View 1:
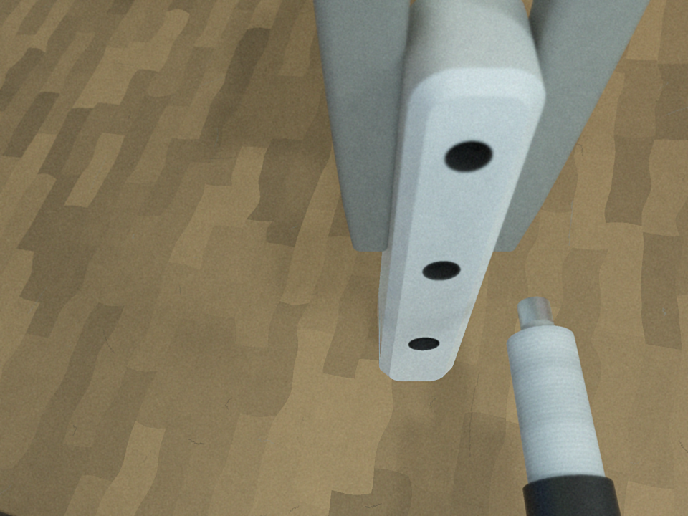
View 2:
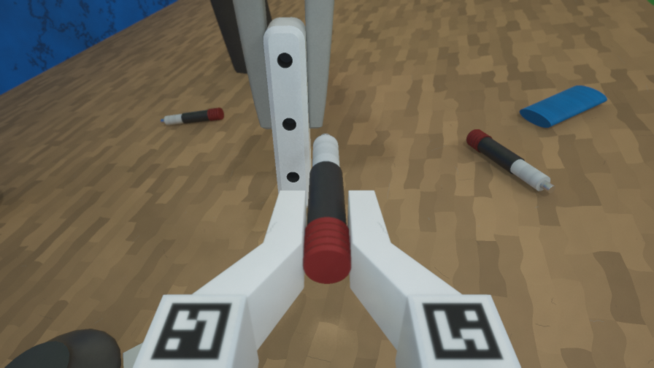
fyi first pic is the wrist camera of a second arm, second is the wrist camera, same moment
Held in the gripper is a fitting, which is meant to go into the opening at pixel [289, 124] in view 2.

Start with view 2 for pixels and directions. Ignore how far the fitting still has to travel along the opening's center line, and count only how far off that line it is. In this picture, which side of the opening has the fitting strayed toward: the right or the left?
It has strayed toward the right.

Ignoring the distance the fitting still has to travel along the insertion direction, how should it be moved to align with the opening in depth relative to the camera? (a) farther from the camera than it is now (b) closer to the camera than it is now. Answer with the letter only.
b

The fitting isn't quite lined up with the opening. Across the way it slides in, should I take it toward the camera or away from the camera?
toward
